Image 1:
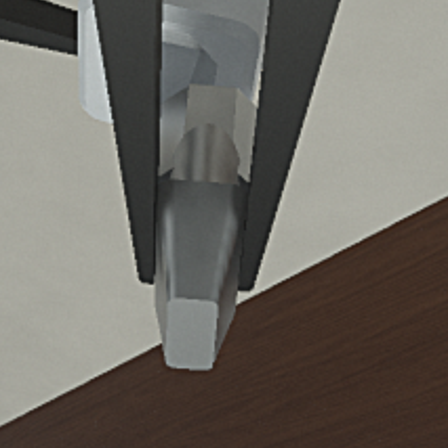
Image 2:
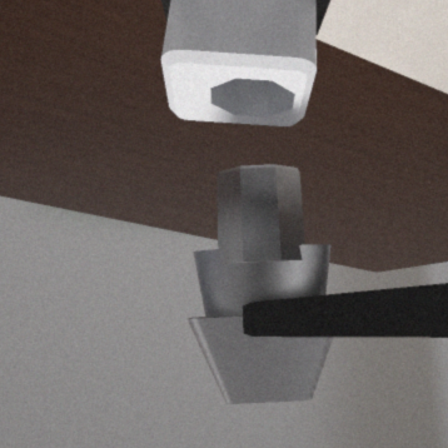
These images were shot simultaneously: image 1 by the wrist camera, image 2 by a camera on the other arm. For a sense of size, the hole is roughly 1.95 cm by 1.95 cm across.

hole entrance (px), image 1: (164, 68)
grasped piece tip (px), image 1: (210, 125)
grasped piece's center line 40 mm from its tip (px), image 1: (193, 307)
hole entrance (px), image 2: (252, 98)
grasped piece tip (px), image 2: (258, 172)
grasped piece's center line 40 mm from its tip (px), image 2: (267, 370)
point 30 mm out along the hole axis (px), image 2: (244, 231)
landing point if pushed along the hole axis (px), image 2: (261, 120)
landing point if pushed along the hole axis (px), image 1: (226, 72)
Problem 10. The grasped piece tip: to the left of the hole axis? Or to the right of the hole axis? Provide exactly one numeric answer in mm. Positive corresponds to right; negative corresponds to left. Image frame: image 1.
11.1
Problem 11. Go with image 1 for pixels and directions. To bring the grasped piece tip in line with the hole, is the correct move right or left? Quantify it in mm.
left, 11.1 mm
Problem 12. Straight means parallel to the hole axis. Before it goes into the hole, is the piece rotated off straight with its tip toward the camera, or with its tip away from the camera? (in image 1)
It's rotated with its tip away from the camera.
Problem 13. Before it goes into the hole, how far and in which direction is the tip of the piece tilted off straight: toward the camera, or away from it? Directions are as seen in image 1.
7.2° away from the camera
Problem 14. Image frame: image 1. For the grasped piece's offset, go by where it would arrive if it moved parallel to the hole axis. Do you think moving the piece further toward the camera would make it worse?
Yes
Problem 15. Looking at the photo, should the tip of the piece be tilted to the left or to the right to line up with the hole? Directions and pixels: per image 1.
To the right.
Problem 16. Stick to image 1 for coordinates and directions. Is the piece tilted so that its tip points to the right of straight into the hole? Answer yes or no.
no
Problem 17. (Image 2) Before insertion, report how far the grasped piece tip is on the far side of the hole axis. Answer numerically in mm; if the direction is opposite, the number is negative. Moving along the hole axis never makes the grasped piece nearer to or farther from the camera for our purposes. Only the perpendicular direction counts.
11.6
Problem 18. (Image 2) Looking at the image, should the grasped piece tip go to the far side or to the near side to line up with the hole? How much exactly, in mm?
near side, 11.6 mm
